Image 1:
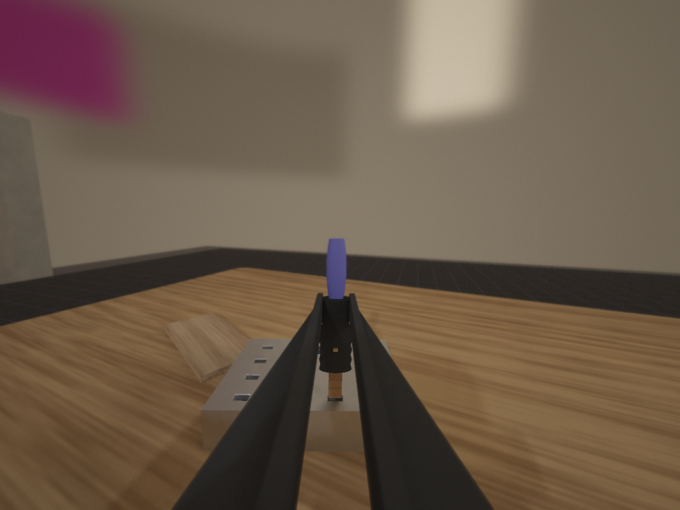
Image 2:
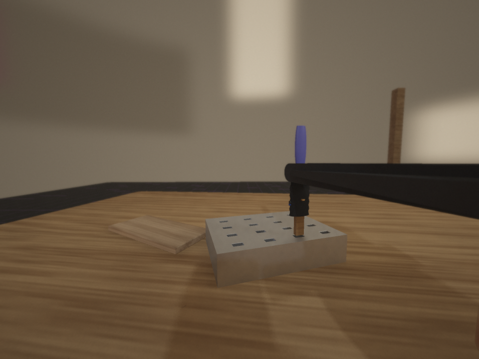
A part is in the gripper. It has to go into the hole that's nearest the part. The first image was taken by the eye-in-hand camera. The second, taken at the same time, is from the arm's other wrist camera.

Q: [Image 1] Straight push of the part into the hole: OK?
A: Yes. It's lined up and straight, so push it straight in.

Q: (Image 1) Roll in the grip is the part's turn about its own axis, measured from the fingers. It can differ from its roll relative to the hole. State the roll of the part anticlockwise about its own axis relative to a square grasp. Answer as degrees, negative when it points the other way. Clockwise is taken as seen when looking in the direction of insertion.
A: 0
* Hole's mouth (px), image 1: (335, 397)
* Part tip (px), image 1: (335, 395)
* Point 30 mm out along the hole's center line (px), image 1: (335, 329)
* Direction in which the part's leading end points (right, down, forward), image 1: [-0.01, 0.99, 0.14]
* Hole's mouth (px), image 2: (298, 235)
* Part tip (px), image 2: (298, 234)
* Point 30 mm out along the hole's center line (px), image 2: (299, 187)
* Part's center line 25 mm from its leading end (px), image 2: (299, 194)
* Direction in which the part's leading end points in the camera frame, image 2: [0.01, 1.00, 0.08]
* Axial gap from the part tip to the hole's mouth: 1 mm
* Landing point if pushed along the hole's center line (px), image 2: (298, 235)
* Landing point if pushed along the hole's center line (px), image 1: (335, 397)
